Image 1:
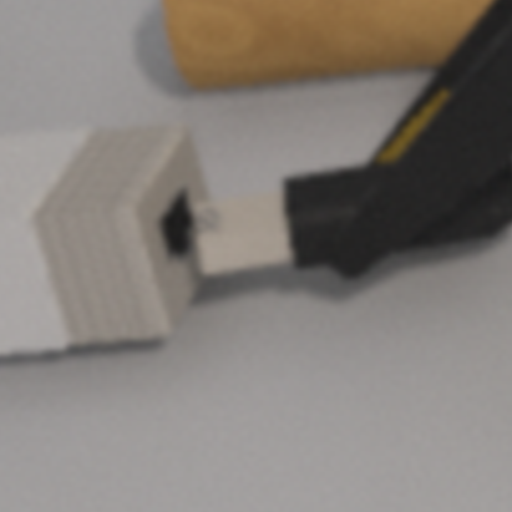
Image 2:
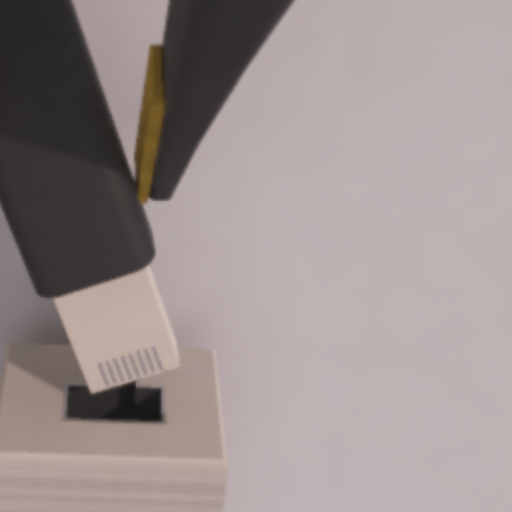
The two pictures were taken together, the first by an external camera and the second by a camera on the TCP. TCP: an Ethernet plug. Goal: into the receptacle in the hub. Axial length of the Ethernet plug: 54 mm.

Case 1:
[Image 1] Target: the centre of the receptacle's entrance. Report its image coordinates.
(176, 223)
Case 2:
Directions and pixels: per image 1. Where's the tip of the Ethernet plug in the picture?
(198, 239)
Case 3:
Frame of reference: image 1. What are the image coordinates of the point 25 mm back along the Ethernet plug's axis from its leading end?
(348, 213)
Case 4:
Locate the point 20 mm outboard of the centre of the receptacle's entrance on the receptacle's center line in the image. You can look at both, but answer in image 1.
(289, 213)
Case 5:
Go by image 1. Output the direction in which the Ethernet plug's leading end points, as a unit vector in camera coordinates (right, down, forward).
[-0.98, 0.15, -0.09]
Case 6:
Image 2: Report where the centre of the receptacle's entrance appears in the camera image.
(114, 403)
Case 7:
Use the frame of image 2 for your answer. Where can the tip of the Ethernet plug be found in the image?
(134, 368)
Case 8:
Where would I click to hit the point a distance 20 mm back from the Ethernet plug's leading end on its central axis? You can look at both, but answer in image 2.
(82, 230)
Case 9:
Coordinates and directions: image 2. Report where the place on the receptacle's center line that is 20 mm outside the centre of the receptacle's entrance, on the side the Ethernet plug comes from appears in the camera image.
(119, 268)
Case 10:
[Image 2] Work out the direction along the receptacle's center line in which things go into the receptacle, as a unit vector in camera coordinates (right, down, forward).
[0.00, 0.81, 0.59]
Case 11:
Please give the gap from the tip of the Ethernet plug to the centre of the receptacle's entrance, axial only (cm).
0.42
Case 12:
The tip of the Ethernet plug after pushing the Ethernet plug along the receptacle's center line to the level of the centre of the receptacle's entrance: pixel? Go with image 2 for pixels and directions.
(133, 394)
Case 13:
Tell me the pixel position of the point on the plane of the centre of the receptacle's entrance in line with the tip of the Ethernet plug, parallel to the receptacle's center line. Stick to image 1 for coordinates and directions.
(175, 241)
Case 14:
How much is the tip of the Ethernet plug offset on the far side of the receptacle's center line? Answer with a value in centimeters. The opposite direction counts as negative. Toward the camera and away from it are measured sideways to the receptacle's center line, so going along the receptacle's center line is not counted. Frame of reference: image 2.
0.20
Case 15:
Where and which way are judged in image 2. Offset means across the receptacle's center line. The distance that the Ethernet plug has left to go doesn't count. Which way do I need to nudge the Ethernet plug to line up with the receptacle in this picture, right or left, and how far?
Left, 2.4 mm
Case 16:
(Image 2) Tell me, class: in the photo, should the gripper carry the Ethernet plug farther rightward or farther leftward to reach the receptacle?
It should carry it farther leftward.
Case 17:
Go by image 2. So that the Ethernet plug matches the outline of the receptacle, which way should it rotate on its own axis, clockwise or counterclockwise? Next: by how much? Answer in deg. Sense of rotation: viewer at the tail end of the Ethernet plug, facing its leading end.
3.3° clockwise
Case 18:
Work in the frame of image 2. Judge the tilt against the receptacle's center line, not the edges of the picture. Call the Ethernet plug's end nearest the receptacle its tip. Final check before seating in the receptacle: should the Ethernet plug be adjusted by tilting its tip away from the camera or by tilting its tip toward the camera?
It should be adjusted by tilting its tip 5.4° away from the camera.
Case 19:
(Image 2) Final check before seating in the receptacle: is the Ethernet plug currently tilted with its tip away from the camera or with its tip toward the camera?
It is tilted with its tip 5.4° toward the camera.
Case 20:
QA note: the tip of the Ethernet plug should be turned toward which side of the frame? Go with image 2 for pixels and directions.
Left
